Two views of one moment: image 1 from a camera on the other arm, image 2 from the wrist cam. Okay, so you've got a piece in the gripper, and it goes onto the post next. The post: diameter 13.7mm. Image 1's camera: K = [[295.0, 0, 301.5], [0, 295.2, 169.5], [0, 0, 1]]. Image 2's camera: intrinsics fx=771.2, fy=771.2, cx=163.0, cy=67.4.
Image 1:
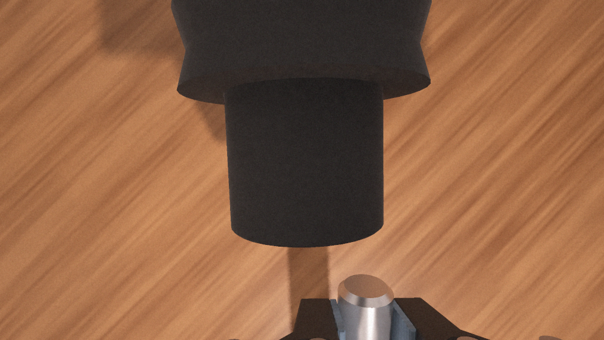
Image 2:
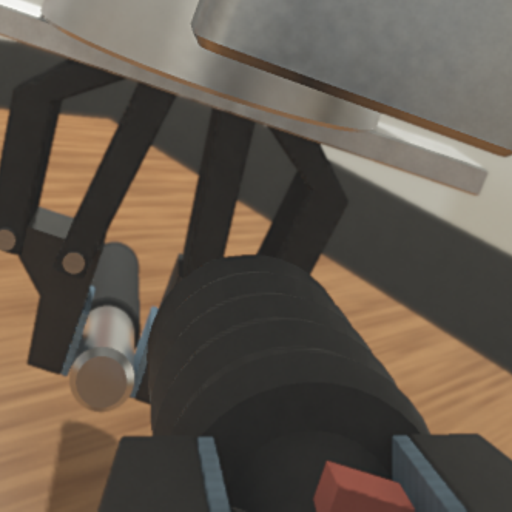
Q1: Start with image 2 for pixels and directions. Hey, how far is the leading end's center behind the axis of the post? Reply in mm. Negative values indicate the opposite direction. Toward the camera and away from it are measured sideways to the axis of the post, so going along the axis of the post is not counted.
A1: -18.9
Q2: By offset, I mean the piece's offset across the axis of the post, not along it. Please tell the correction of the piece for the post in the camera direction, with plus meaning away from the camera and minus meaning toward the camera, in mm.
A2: +18.9 mm
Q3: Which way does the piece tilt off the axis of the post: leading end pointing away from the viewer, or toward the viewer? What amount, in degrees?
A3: 4.4 degrees toward
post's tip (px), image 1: (365, 285)
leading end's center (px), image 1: (307, 221)
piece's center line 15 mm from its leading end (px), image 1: (303, 111)
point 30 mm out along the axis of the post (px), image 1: (370, 166)
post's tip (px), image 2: (101, 382)
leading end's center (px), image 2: (232, 312)
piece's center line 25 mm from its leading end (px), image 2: (256, 376)
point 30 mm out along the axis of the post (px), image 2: (94, 449)
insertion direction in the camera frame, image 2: [-0.04, 0.03, 1.00]
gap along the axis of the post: 26.6 mm
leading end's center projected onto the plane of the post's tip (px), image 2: (216, 276)
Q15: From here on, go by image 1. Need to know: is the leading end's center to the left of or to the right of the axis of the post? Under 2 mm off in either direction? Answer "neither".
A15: left
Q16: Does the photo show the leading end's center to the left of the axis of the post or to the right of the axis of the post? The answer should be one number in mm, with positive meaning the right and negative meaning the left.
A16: -10.6
